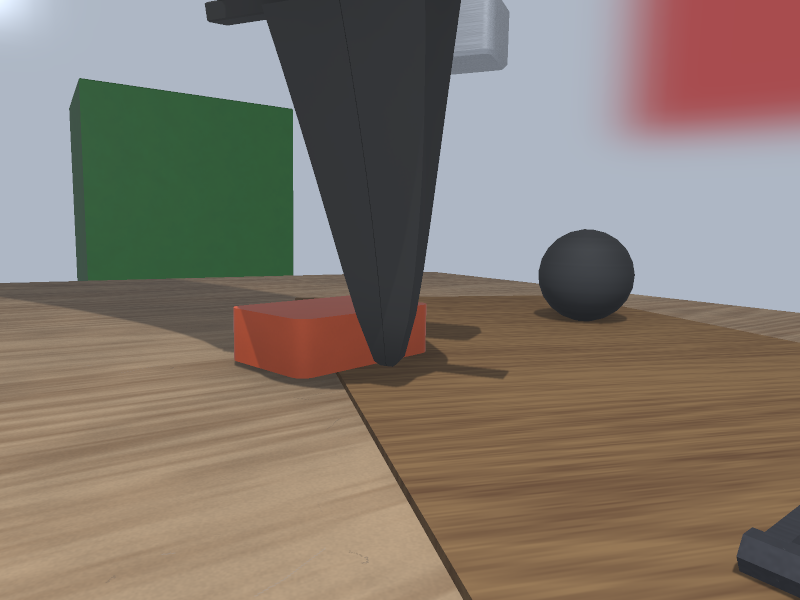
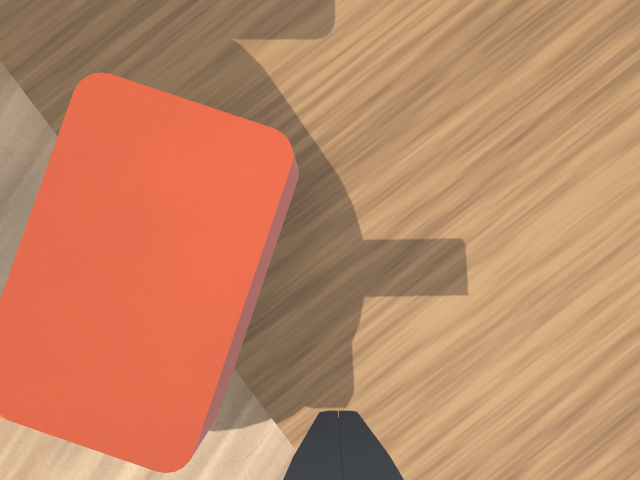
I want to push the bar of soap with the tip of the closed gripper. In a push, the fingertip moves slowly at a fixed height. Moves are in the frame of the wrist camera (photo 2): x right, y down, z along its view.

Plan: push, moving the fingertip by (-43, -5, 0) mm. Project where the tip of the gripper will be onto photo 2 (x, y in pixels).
(161, 399)

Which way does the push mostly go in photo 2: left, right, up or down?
left

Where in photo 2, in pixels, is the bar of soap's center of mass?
(152, 268)

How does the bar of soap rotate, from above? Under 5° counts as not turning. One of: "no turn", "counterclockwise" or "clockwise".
clockwise
